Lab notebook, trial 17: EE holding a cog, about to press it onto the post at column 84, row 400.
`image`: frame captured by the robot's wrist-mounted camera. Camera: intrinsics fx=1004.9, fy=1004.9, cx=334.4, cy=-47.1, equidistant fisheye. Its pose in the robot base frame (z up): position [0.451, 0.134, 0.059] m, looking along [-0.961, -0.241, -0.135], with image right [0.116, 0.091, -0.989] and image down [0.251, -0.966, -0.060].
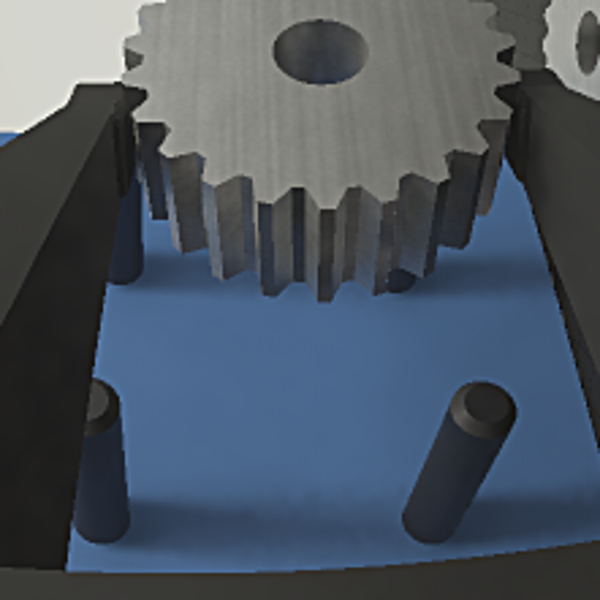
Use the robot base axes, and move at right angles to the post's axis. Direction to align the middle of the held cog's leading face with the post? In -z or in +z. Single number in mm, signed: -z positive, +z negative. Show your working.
Move right ≈ -35.4 mm, along [0.01, 0.00, -1.00]
Move away from the camera ≈ -18.7 mm, along [-0.94, 0.34, -0.01]
z: -35.4 × -1.0 + -18.7 × -0.01 = 35.6 mm
Final answer: -35.6
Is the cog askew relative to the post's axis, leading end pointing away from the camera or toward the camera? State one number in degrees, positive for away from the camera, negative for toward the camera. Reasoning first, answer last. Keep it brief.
If it were straight, the cog would be seen about 45° from end-on
It's seen about 42° from end-on
Its back end leans 45 - 42 = 3° toward the camera, so its leading end points away from the camera
Final answer: 3
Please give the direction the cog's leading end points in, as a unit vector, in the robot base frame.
[-0.38, -0.92, -0.10]
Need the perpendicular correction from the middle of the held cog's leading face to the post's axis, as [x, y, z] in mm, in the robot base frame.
[17.1, -6.1, 35.7]
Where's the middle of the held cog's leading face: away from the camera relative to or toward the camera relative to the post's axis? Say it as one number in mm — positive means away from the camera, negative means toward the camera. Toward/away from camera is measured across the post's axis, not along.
18.7
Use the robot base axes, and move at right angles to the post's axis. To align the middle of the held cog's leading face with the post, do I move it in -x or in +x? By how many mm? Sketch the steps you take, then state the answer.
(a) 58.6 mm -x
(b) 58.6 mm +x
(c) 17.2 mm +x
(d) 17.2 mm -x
Move right ≈ -35.4 mm, along [0.01, 0.00, -1.00]
Move away from the camera ≈ -18.7 mm, along [-0.94, 0.34, -0.01]
x: -35.4 × 0.01 + -18.7 × -0.94 = 17.2 mm
Final answer: c
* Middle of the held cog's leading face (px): (318, 149)
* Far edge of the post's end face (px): (86, 380)
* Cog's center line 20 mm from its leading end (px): (320, 52)
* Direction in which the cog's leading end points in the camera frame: [-0.03, 0.80, 0.60]
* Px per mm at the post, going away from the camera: 5.0
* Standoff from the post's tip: 45.2 mm
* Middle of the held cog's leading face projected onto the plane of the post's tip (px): (290, 322)
